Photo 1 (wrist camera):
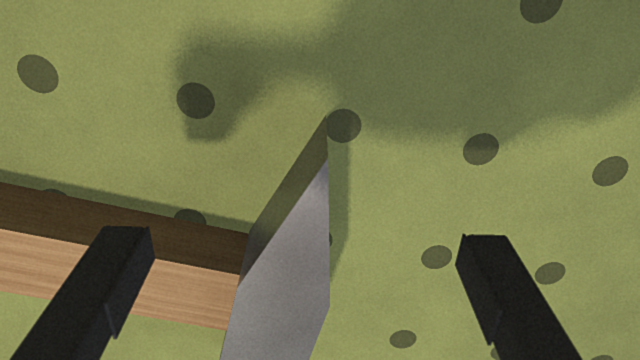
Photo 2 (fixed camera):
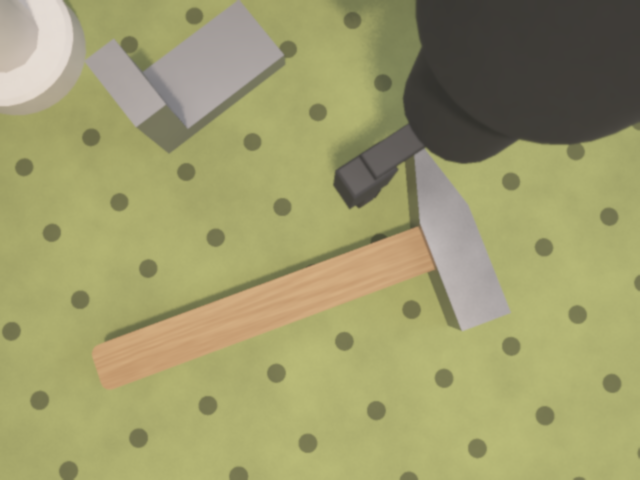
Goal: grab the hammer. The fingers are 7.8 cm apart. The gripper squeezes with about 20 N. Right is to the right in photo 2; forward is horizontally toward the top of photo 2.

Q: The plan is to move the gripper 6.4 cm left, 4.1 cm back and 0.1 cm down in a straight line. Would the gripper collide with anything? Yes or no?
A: No
